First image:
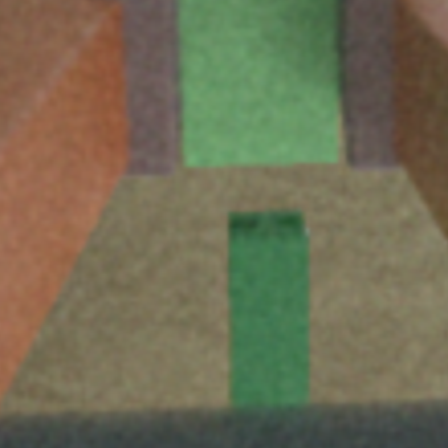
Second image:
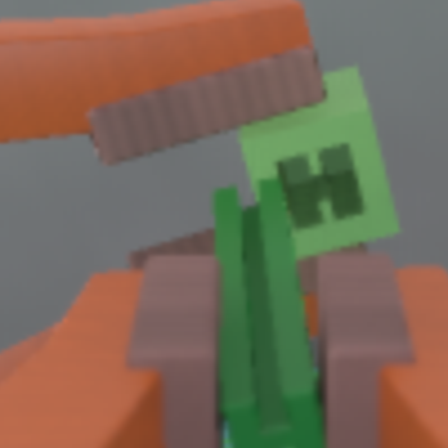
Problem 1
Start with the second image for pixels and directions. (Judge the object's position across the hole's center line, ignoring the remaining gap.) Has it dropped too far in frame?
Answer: Yes
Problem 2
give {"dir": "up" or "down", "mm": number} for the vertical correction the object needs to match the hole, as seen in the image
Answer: {"dir": "up", "mm": 1.5}
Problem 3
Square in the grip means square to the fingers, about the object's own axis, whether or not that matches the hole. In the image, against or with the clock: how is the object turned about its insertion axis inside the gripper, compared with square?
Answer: against the clock
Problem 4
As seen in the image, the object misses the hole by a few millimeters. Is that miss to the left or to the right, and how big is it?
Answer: To the left, 7.4 mm
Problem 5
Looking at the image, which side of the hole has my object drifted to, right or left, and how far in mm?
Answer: Left, 7.4 mm
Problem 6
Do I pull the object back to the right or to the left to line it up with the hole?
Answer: right
